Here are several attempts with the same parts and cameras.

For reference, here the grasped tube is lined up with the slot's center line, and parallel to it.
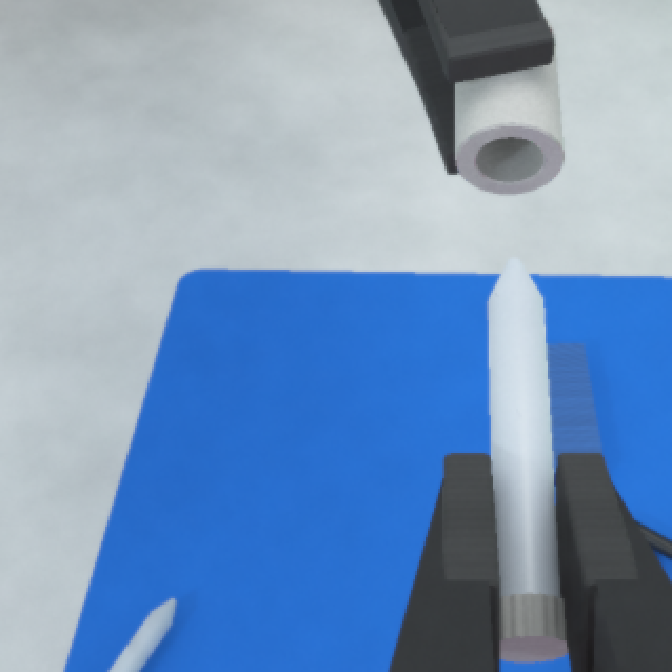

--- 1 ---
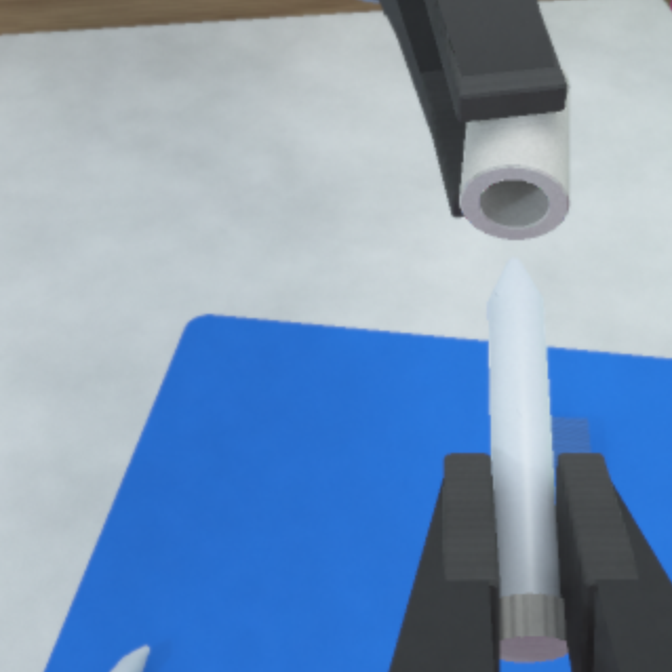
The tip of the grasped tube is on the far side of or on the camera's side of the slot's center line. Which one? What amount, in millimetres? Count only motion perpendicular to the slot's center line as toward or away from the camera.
Camera's side, 2 mm
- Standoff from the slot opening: 14 mm

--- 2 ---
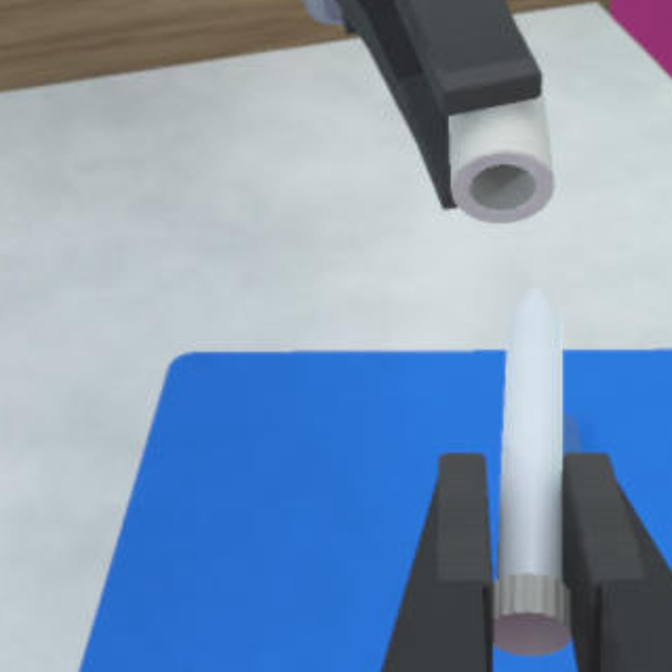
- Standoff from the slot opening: 24 mm

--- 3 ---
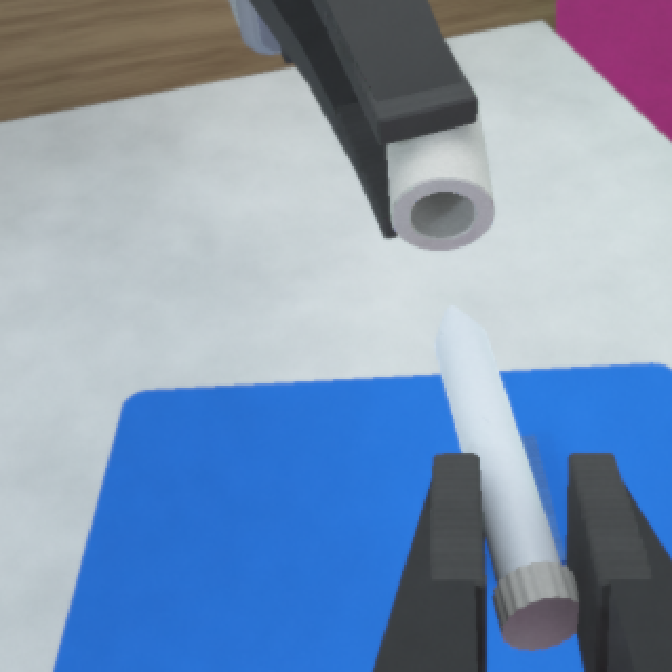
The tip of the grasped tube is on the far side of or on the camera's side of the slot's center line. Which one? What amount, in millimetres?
Far side, 2 mm
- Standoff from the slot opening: 20 mm

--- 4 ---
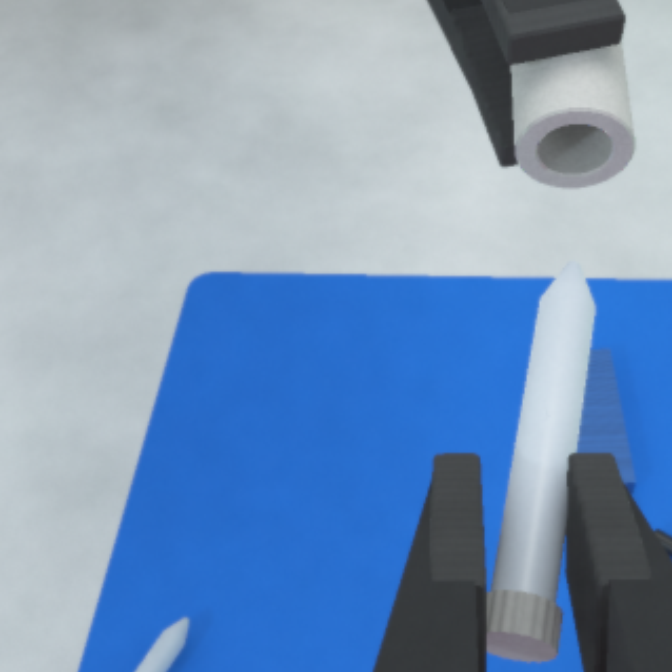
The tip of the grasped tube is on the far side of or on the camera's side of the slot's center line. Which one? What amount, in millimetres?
Far side, 15 mm
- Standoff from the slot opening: 11 mm

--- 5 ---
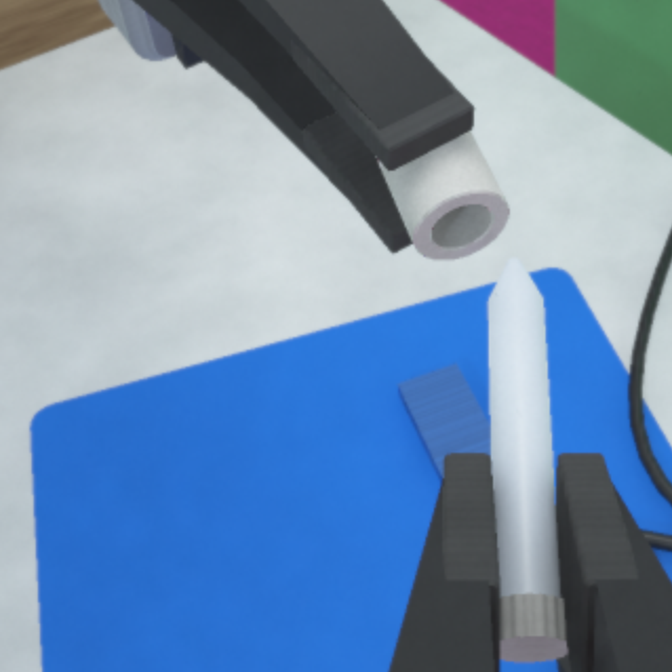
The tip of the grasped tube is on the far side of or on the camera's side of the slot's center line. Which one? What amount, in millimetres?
Camera's side, 14 mm
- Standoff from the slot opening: 21 mm

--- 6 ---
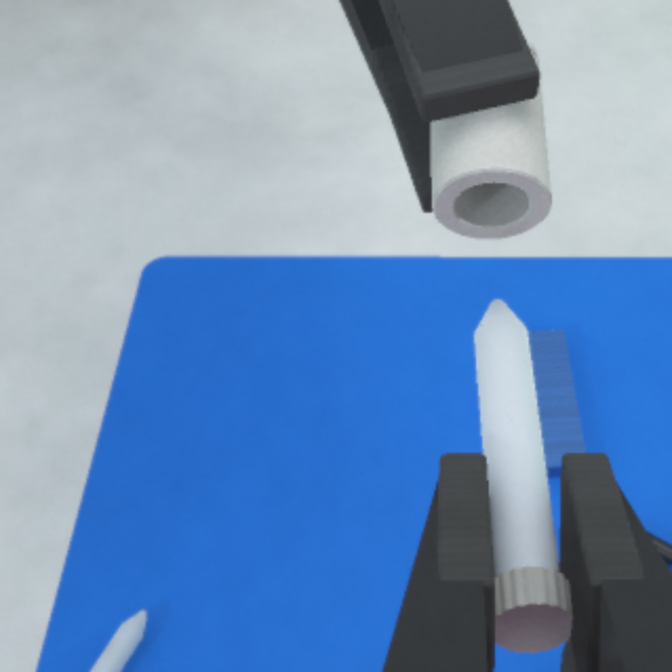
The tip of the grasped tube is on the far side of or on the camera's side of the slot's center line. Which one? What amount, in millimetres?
Far side, 20 mm
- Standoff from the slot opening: 6 mm

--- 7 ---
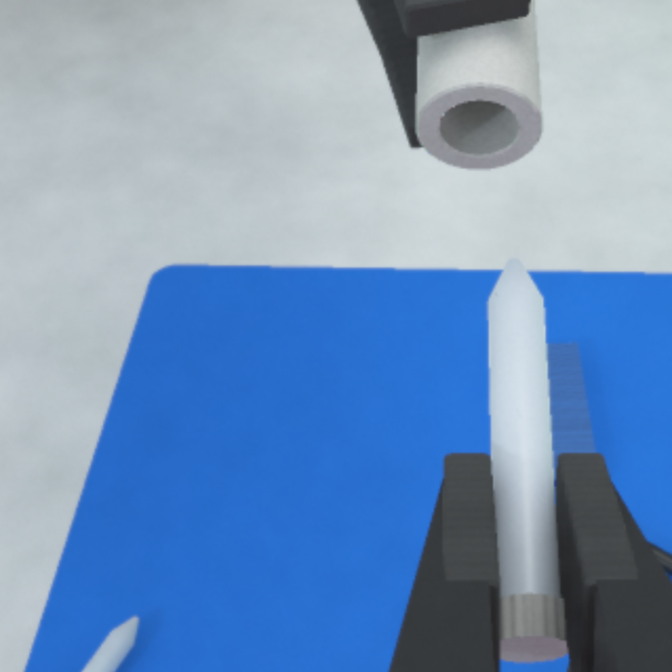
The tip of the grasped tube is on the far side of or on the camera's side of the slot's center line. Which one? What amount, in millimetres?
Far side, 24 mm
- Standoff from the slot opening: 7 mm
